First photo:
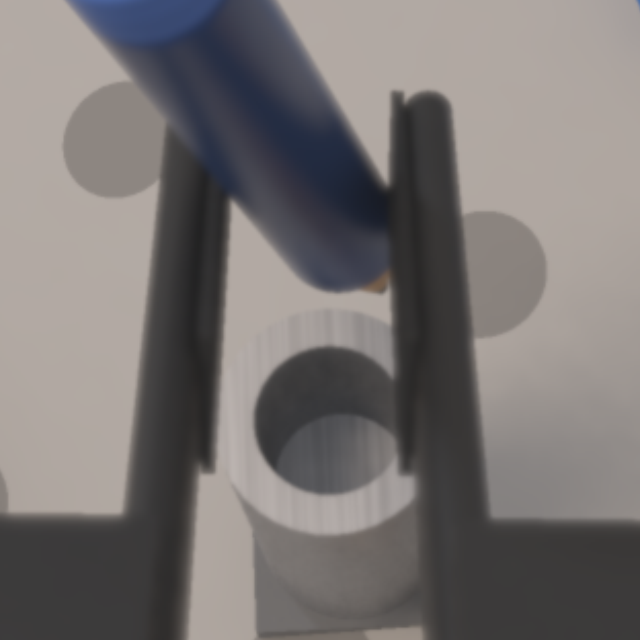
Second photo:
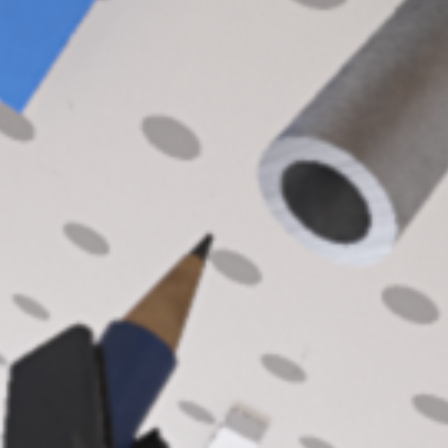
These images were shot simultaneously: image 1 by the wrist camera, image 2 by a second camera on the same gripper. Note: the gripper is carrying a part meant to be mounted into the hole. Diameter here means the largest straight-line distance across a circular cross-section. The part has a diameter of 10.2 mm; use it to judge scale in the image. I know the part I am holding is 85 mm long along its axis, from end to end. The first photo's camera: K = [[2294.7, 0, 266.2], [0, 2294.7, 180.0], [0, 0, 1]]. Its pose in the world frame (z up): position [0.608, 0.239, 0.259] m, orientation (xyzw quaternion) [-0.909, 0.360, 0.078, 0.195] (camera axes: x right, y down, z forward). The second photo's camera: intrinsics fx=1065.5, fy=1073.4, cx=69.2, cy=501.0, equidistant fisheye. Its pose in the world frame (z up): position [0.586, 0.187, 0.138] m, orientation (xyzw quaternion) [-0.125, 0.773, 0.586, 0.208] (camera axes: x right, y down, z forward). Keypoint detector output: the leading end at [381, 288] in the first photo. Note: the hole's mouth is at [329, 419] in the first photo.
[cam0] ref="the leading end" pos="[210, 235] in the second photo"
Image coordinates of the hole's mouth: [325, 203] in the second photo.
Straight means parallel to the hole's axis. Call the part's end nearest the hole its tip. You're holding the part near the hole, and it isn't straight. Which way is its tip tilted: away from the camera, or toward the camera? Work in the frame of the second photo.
toward
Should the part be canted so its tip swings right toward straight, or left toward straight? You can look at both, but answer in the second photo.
Right
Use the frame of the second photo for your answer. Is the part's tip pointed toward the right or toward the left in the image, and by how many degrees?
Toward the left, 8°
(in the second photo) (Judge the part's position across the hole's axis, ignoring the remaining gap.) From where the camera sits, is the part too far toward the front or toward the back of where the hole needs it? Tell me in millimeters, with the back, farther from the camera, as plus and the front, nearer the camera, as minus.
+5.9 mm
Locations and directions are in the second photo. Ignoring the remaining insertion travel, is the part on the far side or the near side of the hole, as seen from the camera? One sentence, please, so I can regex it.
It is on the far side.
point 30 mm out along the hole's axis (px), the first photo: [311, 337]
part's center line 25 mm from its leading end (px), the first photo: [326, 211]
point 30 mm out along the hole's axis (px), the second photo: [200, 353]
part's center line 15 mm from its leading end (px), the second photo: [157, 321]
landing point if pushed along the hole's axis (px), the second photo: [259, 181]
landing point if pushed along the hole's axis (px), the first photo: [384, 324]
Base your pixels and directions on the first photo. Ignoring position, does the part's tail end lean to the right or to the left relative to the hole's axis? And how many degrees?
8° left
